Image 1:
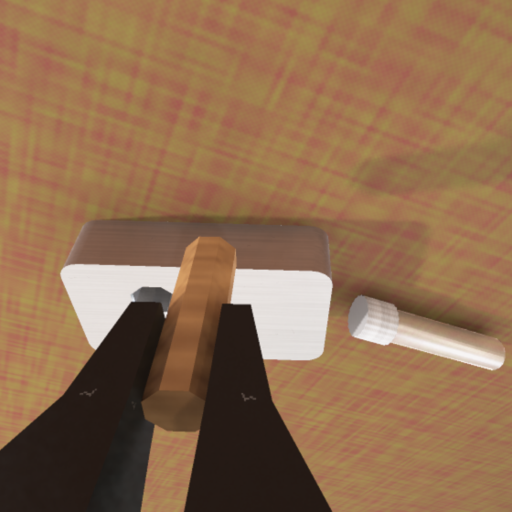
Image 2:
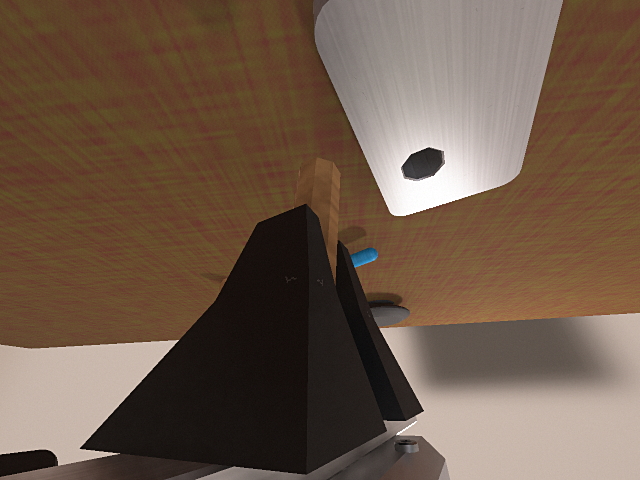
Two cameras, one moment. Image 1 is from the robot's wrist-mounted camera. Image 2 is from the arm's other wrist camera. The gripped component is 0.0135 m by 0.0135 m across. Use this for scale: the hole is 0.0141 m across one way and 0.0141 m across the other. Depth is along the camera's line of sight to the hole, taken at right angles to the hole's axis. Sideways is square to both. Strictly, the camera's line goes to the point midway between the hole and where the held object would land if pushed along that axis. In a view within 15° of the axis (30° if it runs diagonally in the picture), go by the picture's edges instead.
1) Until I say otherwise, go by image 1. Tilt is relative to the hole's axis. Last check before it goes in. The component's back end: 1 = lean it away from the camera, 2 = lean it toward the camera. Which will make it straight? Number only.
1
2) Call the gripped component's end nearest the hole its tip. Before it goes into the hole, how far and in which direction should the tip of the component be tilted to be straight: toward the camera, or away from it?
7° toward the camera
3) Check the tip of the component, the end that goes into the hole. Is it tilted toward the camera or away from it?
Away from it
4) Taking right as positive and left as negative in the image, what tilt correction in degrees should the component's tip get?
-2°
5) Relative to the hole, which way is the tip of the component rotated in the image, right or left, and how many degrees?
Right, 2 degrees
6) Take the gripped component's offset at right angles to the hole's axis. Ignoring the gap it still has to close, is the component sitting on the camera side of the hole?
Yes
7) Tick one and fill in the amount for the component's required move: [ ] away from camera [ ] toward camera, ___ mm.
Away from camera, 38 mm
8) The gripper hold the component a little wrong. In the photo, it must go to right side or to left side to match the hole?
Left side
